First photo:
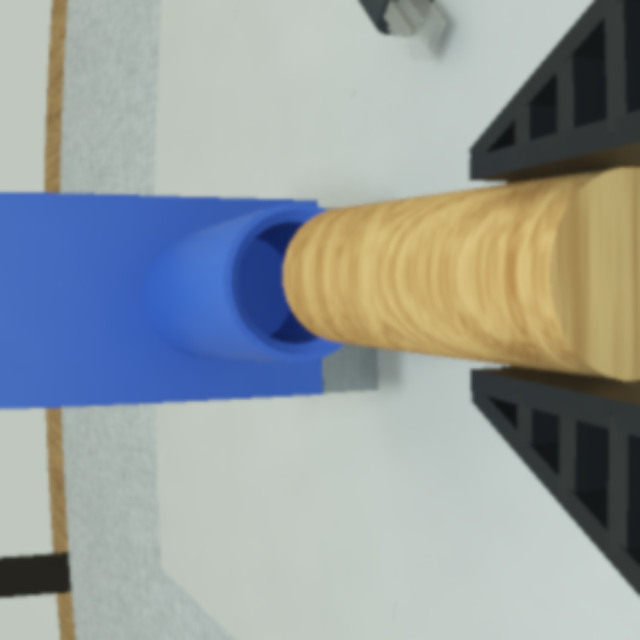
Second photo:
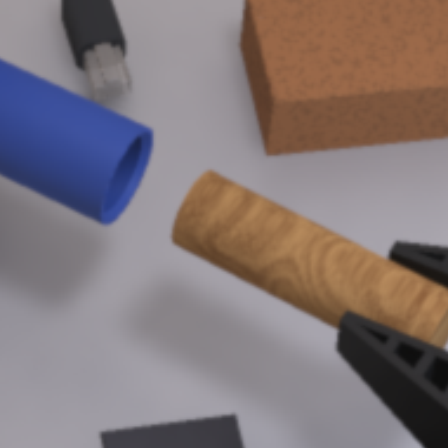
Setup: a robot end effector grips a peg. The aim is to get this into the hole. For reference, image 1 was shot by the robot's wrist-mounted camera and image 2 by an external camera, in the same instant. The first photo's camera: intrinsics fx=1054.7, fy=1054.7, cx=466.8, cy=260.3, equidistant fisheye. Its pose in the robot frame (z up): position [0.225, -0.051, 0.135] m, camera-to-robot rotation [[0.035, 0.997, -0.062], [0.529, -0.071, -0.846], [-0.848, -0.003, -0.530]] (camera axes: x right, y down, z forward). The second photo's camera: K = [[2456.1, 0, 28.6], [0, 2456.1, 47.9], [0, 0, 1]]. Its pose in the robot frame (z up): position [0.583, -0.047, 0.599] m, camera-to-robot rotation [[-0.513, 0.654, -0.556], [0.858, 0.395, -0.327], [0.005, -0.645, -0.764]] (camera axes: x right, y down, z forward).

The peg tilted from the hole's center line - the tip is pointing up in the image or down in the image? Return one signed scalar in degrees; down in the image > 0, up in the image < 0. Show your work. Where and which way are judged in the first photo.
Tip at (346, 275)
50 mm back along its center line: (505, 274)
If it were straight, that would be at (514, 251)
The difference has a component of 21.0 px down in the image
At about 7.85 px/mm, that's 21.0 / 7.85 = 2.7 mm
Its tail end leans asin(2.7 / 50) = 3° that way, so its tip points up in the image
So: -3
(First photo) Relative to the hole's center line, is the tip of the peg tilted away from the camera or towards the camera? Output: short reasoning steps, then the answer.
If it were straight, the peg would be seen about 26° from end-on
It's seen about 24° from end-on
Its tail end leans 26 - 24 = 2° towards the camera, so its tip points away from the camera
So: away
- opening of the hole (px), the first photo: (299, 281)
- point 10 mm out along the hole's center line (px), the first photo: (321, 278)
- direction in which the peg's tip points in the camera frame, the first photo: [-0.50, 0.01, 0.86]
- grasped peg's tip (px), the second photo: (193, 207)
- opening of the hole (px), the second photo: (127, 176)
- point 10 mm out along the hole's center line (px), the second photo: (159, 191)
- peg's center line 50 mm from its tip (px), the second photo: (354, 290)
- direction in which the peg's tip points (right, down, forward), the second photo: [-0.83, -0.41, 0.38]
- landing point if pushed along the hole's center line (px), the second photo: (127, 176)
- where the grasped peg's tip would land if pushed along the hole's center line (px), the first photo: (298, 281)
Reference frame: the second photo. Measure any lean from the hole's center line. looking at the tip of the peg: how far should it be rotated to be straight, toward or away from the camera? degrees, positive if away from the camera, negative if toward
-3°
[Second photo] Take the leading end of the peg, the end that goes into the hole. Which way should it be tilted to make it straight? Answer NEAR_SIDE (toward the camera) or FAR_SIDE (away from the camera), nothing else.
NEAR_SIDE
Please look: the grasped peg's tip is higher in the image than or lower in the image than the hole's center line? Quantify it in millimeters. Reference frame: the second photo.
higher, 0.1 mm
